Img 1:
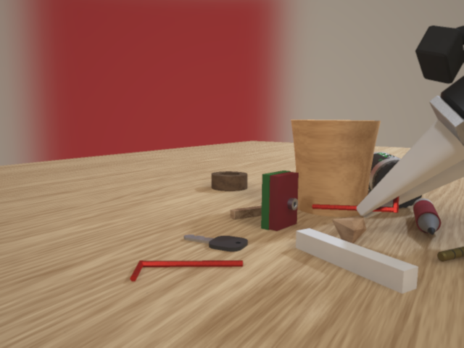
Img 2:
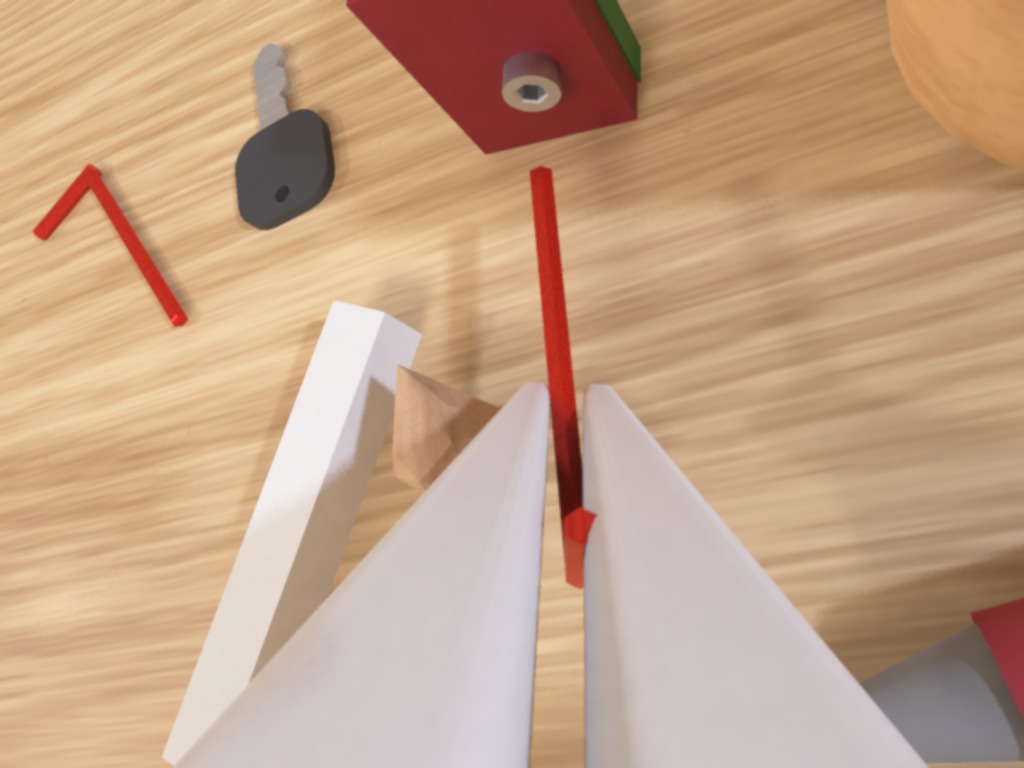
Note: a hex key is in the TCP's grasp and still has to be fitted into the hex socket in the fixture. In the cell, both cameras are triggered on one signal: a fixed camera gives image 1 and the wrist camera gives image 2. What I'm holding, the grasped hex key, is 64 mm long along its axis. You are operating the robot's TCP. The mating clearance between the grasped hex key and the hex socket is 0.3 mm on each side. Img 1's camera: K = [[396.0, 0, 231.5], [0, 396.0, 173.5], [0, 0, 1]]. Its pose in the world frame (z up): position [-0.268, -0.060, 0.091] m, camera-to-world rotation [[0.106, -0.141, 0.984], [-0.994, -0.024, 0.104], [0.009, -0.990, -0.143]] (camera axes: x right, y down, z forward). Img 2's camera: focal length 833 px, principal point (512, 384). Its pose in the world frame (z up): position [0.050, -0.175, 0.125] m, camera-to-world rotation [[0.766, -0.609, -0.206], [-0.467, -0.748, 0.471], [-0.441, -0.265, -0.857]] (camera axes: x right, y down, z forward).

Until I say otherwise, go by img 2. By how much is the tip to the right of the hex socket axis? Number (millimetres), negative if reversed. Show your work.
Tip at (540, 172), hex socket at (531, 94)
Gap along the axis ≈ 14.9 mm
Pushed straight in, it lands at (543, 90)
Its miss has a component of 12.1 px right
Scale that way ≈ 6.19 px/mm
Offset = 12.1 / 6.19 = 2.0 mm
So: 2.0
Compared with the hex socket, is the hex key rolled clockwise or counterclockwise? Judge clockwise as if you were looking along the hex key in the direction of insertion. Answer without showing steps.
Clockwise
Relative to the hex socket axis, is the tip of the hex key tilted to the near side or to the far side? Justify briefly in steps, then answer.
If it were straight, the hex key would be seen about 60° from end-on
It's seen about 52° from end-on
Its back end leans 60 - 52 = 8° to the near side, so its tip points to the far side
So: Far side
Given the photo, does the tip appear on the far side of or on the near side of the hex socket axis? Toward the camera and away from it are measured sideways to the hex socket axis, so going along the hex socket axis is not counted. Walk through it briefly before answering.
Img 2: tip at (540, 172), hex socket at (531, 94)
Img 1: tip at (312, 206), hex socket at (295, 204)
Let g be the gap along the axis, d the offset away from img 2's camera, and s the offset to the right in img 2
s ≈ 2.0 mm
In img 2 it looks 11.5 mm out along the axis: 0.82 g + 0.58 d = 11.5
In img 1 it looks -0.6 mm across the axis (down is positive): 0.98 d + 0.2 s = -0.6
Solving: g = 14.7 mm, d = -1.0 mm
So: Near side
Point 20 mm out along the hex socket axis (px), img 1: (317, 208)
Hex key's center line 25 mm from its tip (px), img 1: (343, 207)
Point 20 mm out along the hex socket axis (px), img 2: (526, 205)
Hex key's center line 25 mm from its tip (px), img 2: (554, 312)
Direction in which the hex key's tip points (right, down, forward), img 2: [-0.06, -0.91, 0.41]
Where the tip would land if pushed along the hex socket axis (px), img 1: (296, 203)
